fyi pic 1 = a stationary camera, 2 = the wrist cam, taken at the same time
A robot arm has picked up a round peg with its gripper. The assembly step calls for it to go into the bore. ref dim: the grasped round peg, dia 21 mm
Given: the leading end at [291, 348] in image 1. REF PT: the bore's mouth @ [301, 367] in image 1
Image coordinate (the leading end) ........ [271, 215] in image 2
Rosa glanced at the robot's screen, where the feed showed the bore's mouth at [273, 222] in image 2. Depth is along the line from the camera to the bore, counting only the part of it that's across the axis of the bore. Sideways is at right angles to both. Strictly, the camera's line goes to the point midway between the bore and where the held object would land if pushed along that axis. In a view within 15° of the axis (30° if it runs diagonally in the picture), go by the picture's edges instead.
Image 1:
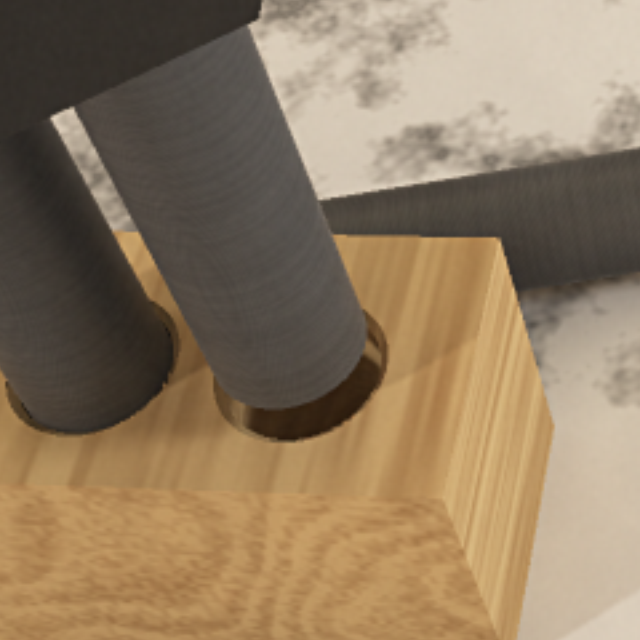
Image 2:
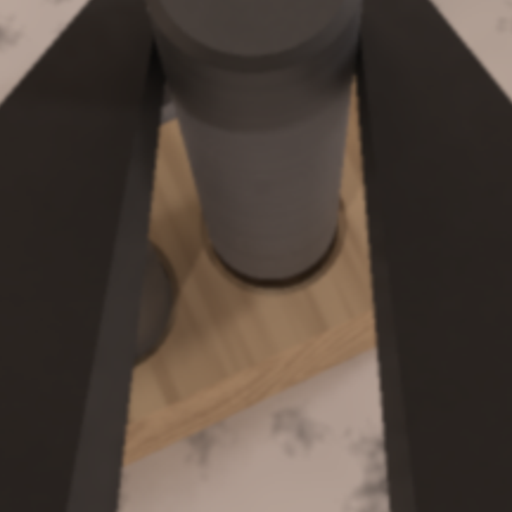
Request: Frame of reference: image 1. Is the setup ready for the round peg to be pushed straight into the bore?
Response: Yes. It's lined up and straight, so slide it straight in.
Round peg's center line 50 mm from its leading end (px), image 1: [175, 97]
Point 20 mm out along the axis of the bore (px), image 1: [260, 279]
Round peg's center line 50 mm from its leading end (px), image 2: [264, 119]
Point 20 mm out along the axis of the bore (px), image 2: [270, 190]
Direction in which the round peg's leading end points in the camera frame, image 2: [0.00, 0.37, 0.93]
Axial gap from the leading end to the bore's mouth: 4.3 mm
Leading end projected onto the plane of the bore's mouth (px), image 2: [272, 221]
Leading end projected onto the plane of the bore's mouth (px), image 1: [300, 366]
